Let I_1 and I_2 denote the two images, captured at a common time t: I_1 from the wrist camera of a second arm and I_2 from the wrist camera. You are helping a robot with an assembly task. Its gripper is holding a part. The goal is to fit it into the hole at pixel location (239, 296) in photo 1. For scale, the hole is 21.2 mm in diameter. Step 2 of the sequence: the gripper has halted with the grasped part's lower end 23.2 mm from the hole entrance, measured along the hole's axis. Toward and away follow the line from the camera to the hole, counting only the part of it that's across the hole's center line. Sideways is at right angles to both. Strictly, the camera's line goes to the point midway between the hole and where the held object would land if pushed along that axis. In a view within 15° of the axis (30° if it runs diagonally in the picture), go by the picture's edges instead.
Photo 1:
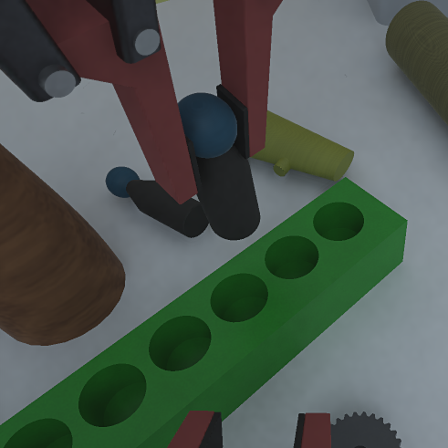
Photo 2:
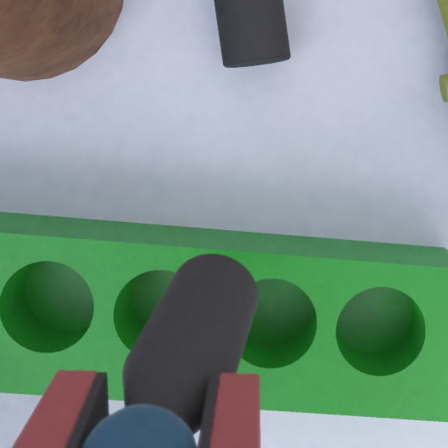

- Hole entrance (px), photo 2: (160, 315)
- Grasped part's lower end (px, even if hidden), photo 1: (235, 218)
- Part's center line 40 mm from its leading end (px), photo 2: (159, 419)
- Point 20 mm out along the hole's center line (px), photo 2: (143, 342)
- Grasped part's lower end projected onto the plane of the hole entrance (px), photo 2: (224, 268)
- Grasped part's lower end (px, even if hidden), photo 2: (214, 293)
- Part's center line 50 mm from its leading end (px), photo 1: (205, 125)
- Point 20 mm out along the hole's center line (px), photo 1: (226, 266)

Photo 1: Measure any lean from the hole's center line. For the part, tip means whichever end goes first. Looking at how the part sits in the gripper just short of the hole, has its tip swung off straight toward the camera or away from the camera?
Its tip has swung 15° away from the camera.
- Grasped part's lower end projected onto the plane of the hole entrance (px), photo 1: (248, 257)
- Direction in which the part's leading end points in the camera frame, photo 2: [0.06, -0.28, 0.96]

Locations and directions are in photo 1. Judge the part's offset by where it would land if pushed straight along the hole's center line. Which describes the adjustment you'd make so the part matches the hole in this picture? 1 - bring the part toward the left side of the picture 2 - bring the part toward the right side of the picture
1

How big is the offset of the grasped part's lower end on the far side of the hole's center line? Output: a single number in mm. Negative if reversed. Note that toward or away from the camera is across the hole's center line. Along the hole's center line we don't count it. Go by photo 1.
16

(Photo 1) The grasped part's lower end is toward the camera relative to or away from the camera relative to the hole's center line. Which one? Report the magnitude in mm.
Away, 16 mm

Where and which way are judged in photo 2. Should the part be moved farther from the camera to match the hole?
Yes

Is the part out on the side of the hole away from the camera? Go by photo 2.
No

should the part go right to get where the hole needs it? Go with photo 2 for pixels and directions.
no

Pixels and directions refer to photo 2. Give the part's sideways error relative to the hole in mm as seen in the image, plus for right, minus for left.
+8 mm
